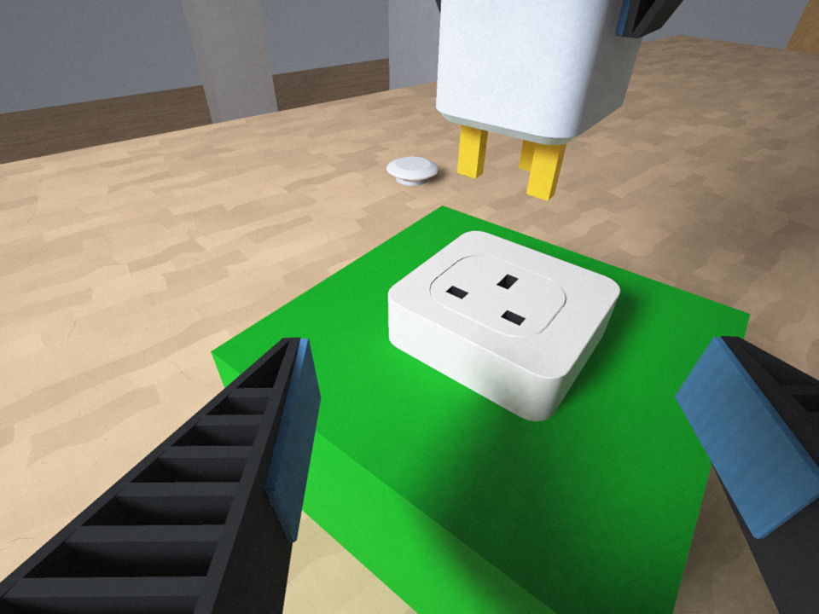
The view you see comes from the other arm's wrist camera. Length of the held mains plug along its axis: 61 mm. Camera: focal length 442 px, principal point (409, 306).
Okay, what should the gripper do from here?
It's lined up and straight, so guide it straight in.
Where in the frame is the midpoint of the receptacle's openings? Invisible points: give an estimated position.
(497, 291)
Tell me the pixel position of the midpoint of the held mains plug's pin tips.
(518, 174)
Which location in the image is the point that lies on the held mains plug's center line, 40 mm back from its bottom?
(547, 11)
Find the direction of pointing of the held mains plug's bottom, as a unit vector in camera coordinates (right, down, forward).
[-0.01, 0.77, 0.64]
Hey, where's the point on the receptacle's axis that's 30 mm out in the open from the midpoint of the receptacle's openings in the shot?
(511, 215)
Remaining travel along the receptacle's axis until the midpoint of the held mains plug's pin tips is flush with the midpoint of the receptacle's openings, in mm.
43.3 mm
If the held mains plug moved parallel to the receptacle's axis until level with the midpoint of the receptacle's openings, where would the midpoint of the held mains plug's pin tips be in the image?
(497, 291)
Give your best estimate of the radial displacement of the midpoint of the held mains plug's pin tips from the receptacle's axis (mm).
0.1 mm
